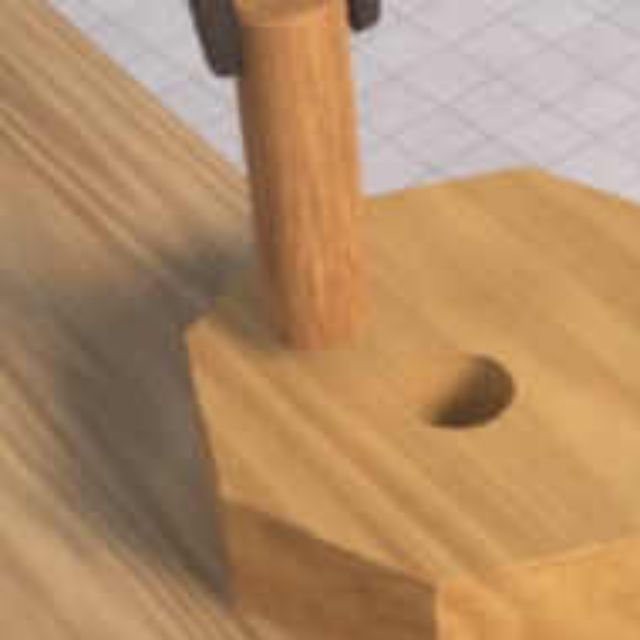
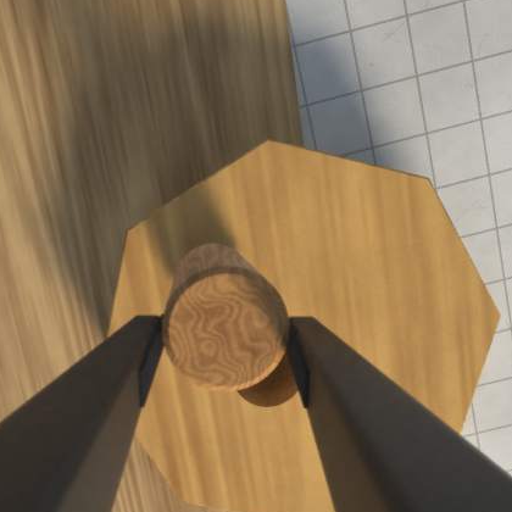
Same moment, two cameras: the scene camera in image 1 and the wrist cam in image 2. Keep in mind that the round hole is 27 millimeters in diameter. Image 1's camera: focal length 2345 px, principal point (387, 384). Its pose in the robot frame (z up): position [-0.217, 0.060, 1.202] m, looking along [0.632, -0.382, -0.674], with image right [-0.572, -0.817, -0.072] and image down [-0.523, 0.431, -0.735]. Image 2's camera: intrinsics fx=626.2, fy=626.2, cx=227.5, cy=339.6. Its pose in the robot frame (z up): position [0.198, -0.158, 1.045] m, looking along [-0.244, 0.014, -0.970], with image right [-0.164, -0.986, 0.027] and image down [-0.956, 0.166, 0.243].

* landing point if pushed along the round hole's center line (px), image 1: (321, 334)
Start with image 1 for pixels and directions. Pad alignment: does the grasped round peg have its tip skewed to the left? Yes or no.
yes
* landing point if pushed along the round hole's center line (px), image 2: (213, 279)
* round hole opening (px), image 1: (458, 390)
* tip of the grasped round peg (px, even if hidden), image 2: (213, 281)
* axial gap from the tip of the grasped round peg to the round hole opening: 4.6 mm
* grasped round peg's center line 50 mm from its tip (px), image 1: (301, 150)
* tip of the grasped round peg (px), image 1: (319, 320)
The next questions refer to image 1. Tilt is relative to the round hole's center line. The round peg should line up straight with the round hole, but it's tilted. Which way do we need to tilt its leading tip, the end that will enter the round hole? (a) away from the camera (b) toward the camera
a
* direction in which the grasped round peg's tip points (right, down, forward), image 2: [-0.05, -0.20, 0.98]
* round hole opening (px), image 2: (267, 373)
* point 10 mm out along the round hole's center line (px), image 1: (456, 359)
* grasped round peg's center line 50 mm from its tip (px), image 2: (218, 301)
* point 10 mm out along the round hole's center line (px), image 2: (270, 381)
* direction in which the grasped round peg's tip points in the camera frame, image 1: [0.07, 0.77, 0.64]
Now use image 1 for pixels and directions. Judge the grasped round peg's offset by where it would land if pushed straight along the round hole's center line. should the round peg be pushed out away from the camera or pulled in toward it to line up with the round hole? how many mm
pulled in toward the camera, 25.1 mm
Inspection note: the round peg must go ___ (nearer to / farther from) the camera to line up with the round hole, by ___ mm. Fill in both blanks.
Nearer to, 25.1 mm
